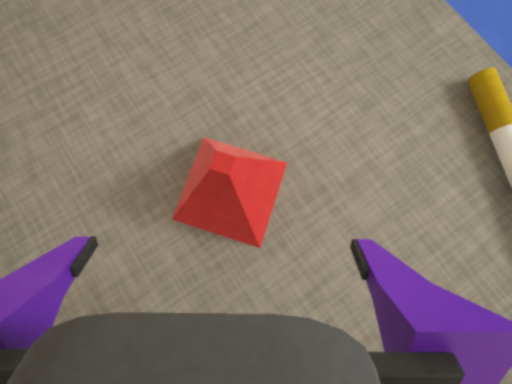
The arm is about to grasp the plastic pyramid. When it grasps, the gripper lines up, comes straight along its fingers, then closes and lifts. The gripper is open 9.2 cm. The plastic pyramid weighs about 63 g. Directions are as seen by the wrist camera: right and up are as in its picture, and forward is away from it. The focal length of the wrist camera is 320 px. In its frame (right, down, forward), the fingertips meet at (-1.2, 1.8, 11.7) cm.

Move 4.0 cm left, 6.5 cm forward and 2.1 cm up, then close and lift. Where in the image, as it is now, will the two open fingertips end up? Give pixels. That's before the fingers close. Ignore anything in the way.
(83, 186) and (245, 188)

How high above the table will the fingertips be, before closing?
2.0 cm

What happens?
A finger hits the plastic pyramid on the way in.
